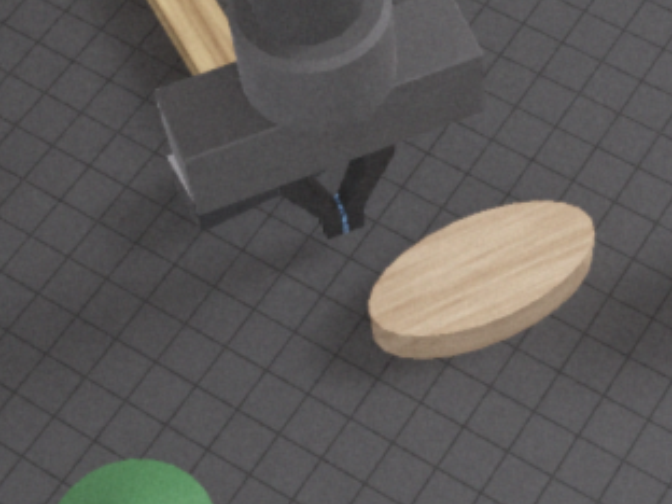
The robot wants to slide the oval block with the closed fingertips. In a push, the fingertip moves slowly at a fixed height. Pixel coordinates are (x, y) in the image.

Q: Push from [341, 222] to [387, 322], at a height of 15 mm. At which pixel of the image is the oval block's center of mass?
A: [482, 279]

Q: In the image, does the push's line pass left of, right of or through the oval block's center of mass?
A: Left of it

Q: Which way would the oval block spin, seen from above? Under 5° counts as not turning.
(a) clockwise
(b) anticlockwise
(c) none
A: b
